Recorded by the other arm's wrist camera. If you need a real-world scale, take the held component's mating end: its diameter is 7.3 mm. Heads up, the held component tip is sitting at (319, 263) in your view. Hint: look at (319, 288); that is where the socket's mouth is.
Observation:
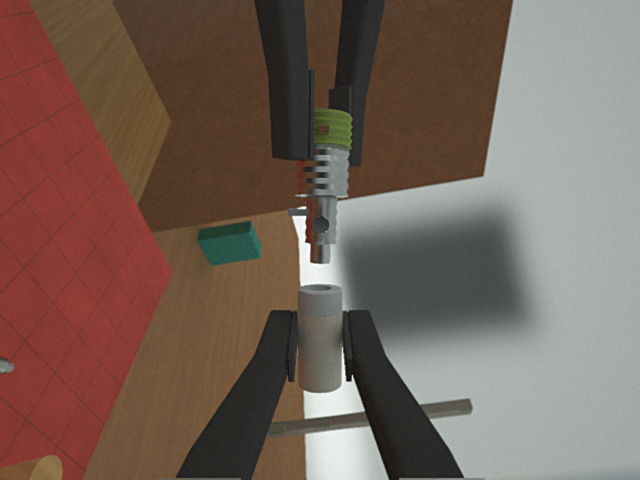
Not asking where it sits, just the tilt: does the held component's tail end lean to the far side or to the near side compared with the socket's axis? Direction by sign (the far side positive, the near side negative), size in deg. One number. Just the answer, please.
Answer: 2
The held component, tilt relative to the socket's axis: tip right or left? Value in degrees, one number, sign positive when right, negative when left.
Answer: -1
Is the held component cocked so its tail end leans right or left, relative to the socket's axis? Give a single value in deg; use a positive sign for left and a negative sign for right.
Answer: -1
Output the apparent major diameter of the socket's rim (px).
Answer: 23 px
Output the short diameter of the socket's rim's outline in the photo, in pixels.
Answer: 5 px
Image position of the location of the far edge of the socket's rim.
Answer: (319, 285)
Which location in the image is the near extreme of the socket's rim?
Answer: (320, 290)
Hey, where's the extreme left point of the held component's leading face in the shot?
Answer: (309, 262)
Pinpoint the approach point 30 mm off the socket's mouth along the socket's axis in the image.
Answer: (319, 203)
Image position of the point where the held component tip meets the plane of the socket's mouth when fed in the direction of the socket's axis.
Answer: (319, 288)
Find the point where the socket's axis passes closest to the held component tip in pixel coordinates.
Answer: (319, 263)
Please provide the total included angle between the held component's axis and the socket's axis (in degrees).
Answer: 2 deg
